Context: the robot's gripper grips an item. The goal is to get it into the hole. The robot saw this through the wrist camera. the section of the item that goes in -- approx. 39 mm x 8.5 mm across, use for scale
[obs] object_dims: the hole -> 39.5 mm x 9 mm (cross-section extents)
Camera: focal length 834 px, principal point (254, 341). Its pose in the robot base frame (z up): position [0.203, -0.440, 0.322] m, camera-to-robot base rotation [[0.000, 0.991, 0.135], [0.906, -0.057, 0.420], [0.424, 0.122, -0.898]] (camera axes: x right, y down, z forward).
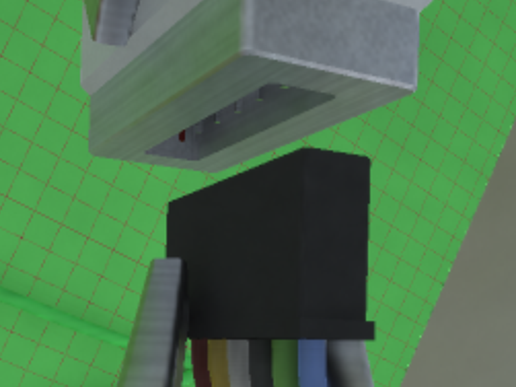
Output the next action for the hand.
Move the item 0.0037 m left and 0.0066 m to the far side. Then guide it straight in.

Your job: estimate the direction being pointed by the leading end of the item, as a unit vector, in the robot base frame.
[-0.99, 0.09, -0.12]

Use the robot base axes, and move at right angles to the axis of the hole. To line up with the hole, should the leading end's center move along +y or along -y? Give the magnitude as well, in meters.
-y, 0.0008 m

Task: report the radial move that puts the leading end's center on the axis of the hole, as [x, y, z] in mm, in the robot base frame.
[0.8, -0.8, -7.5]

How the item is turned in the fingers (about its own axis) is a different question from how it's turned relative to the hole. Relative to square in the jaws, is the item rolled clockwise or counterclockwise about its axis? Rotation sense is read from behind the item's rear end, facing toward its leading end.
Clockwise

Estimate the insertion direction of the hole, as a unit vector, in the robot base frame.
[-0.99, 0.09, -0.12]

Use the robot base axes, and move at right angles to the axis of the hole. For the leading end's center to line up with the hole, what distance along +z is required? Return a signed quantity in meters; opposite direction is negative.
-0.0075

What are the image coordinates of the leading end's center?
(254, 182)

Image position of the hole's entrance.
(226, 128)

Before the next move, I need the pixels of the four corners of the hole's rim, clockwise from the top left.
(141, 153), (270, 81), (339, 96), (196, 161)

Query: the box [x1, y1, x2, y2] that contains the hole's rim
[141, 81, 339, 161]

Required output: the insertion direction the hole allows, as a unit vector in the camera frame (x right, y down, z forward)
[0.03, -1.00, 0.01]

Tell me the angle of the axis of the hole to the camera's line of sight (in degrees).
75.1°

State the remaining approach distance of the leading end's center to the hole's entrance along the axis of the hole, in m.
0.0083 m

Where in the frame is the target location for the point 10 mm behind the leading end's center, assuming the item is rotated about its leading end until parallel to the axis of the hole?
(251, 263)

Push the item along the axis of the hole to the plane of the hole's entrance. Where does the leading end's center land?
(256, 115)

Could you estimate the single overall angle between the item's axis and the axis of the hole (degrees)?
0.0°
